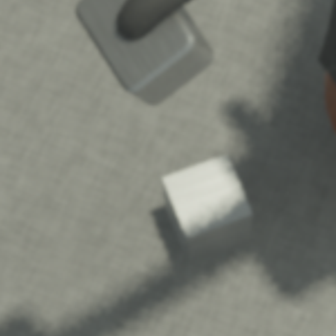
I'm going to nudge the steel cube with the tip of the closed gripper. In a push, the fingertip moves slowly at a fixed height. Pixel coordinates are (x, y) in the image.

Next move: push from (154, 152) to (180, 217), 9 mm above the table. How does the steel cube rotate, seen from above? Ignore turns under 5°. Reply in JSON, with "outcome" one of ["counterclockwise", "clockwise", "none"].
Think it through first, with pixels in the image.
In the image, it goes mostly down.
The center of mass is at (207, 209). Projected to the push's height, it's at (207, 214).
The push's line passes left of the center of mass.
Pushing down, left of the center of mass, turns it counterclockwise.
Answer: {"outcome": "counterclockwise"}
